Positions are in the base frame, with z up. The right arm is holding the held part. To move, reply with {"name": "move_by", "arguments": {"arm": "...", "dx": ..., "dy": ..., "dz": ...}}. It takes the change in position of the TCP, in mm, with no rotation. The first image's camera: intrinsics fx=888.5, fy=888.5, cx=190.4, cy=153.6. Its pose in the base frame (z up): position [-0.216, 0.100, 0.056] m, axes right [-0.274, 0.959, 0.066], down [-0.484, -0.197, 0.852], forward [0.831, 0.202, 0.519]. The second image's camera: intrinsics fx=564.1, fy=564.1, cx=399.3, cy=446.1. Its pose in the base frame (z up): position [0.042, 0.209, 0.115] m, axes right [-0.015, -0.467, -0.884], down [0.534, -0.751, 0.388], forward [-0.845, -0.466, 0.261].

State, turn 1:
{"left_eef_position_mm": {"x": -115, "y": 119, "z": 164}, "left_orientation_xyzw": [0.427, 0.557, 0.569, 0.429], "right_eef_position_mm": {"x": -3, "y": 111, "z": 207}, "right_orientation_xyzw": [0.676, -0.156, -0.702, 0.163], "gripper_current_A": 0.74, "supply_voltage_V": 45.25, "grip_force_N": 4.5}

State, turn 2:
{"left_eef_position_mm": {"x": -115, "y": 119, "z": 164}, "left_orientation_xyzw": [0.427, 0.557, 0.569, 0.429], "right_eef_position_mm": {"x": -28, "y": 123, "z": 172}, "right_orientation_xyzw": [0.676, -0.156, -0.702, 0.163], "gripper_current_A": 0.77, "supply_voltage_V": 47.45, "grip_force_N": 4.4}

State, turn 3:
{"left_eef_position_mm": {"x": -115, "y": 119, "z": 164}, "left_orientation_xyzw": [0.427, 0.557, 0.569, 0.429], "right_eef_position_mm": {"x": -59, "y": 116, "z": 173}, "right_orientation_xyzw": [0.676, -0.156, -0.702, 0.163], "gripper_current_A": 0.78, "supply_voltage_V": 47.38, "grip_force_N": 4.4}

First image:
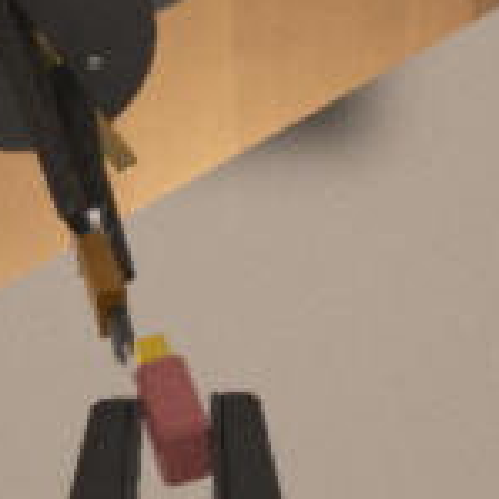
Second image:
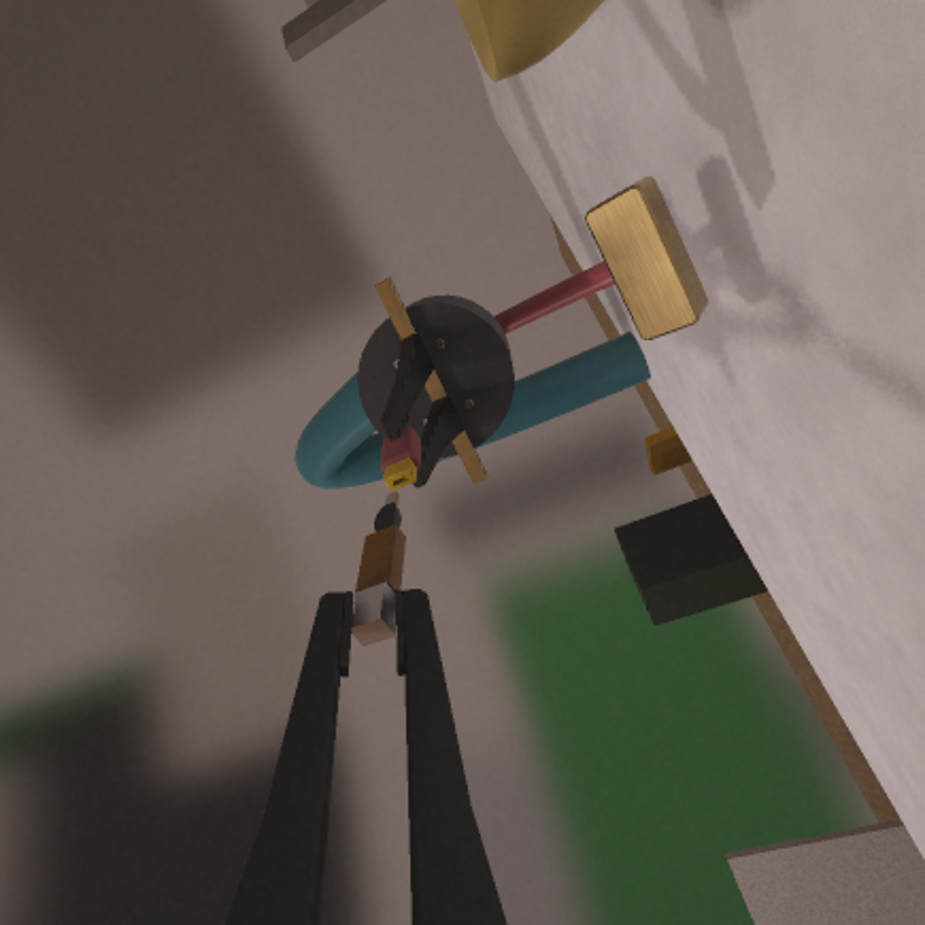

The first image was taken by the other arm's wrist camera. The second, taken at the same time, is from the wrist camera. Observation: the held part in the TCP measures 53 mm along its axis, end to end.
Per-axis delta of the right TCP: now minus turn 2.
{"x": -31, "y": -7, "z": 1}
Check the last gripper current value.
0.78 A
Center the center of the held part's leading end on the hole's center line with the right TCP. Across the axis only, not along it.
{"name": "move_by", "arguments": {"arm": "right", "dx": 0, "dy": 3, "dz": -5}}
